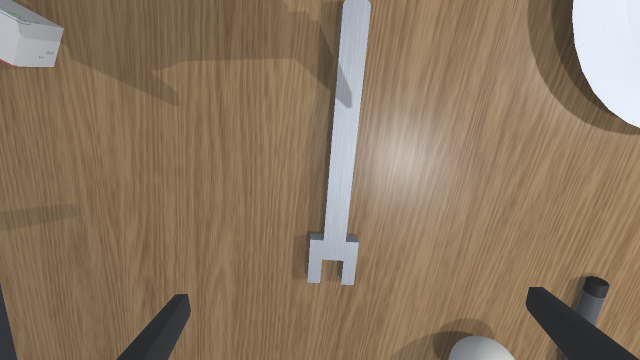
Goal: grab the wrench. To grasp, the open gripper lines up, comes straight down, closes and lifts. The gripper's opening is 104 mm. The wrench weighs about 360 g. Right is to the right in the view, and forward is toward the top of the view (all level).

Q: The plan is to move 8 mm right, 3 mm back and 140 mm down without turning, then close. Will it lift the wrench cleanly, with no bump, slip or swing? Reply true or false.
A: false

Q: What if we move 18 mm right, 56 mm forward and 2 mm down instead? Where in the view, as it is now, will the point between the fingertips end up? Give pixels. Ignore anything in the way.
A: [436, 112]

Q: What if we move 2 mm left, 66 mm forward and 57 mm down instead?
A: [343, 73]

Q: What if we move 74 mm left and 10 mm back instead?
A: [123, 324]
